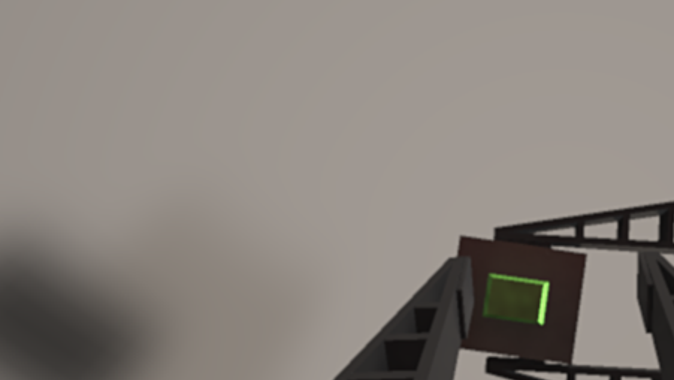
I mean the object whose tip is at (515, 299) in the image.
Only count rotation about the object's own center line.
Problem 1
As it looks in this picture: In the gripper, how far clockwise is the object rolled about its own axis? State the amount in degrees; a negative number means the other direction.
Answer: 5
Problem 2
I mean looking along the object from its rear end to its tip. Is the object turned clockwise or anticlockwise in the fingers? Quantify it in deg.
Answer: Anticlockwise, 5 degrees
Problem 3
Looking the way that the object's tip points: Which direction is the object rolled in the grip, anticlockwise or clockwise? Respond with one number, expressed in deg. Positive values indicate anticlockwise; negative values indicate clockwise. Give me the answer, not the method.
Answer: 5
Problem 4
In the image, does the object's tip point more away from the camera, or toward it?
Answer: Toward
